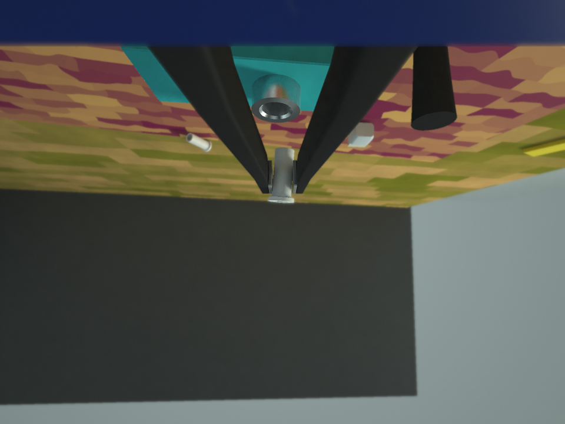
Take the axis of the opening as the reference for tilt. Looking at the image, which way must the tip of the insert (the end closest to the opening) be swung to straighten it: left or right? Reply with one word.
left
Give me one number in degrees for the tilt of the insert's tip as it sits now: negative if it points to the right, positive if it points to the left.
-2°
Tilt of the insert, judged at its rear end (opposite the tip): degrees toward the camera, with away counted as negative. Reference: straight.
-5°
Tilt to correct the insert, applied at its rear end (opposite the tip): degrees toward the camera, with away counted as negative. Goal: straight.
5°
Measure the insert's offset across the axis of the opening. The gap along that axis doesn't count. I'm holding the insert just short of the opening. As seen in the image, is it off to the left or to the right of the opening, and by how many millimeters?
To the right, 5.3 mm
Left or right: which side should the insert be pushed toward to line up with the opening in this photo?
left
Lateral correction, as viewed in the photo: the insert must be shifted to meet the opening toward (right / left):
Left
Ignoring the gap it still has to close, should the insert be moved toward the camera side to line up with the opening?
Yes
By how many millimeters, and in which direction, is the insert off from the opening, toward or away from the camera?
20.0 mm away from the camera
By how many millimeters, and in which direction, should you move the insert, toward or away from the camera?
20.0 mm toward the camera
